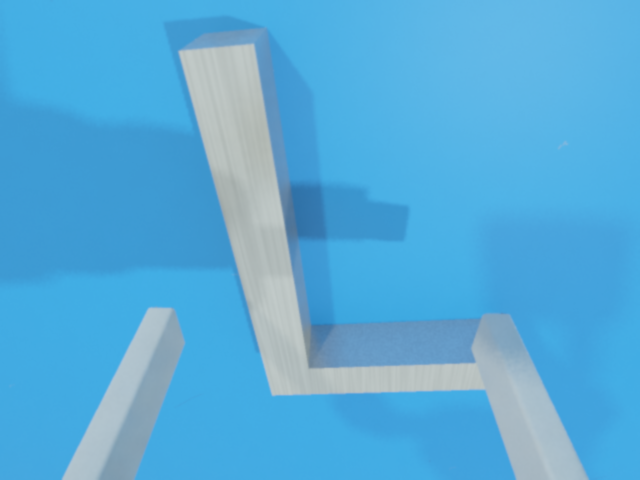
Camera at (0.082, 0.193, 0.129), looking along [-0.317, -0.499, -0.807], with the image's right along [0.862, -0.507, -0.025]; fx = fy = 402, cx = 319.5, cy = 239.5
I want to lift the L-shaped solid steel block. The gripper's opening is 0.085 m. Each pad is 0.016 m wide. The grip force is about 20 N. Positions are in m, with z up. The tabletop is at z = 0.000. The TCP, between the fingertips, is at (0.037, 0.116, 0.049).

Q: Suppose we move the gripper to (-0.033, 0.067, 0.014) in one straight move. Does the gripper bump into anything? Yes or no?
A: Yes

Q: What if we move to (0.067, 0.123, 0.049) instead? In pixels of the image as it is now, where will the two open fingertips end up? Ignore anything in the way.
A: (250, 270) and (579, 275)

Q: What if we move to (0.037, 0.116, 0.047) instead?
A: (184, 316) and (472, 321)

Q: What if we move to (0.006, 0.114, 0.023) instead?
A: (143, 300) and (371, 303)

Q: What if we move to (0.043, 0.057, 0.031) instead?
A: (307, 373) and (523, 377)
